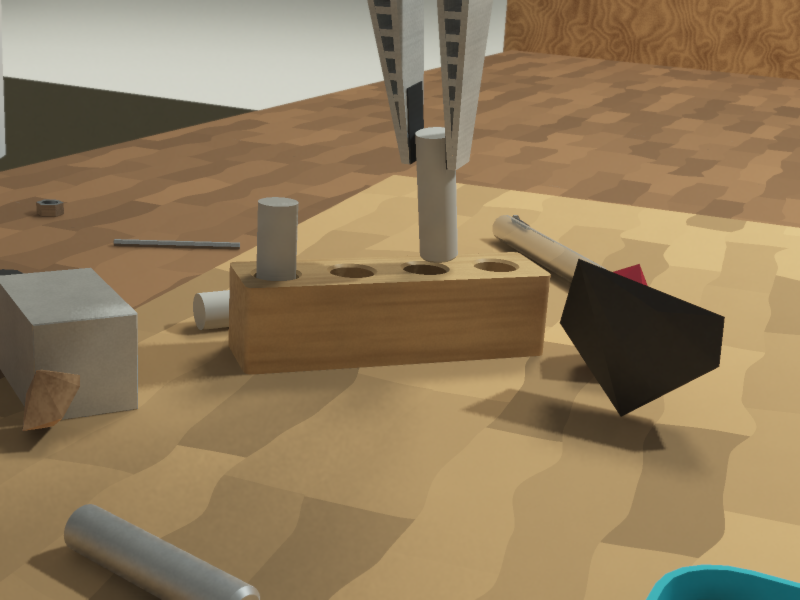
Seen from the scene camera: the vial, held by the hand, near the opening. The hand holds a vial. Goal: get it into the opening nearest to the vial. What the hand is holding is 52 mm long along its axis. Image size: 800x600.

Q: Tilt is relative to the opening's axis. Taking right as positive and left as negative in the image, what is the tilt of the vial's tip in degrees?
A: 5°

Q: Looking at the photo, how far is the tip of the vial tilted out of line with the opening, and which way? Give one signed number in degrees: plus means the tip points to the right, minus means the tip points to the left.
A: 5°

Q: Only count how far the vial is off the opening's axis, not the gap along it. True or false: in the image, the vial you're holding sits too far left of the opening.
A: False

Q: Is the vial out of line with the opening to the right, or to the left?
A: right

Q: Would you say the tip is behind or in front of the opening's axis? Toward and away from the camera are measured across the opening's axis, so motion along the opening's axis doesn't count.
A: behind

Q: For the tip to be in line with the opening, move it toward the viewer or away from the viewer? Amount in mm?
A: 2.6 mm toward

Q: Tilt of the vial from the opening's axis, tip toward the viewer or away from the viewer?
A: away

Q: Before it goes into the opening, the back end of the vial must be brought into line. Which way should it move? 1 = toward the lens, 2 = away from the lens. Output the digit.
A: 2

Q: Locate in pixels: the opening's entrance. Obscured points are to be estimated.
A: (425, 267)

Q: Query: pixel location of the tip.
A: (438, 256)

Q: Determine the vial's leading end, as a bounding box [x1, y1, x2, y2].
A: [421, 249, 455, 262]

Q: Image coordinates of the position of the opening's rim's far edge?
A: (425, 261)

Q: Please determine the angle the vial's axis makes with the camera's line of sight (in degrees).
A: 67

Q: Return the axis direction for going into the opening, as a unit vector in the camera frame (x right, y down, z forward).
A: [-0.06, 0.95, 0.30]

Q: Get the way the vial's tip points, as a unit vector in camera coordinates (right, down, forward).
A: [0.04, 0.91, 0.42]

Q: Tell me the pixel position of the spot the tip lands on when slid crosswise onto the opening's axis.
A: (425, 257)

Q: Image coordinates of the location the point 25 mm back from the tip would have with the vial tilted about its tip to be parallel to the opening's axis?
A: (443, 196)

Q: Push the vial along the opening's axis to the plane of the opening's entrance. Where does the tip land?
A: (438, 266)

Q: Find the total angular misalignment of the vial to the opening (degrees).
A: 9
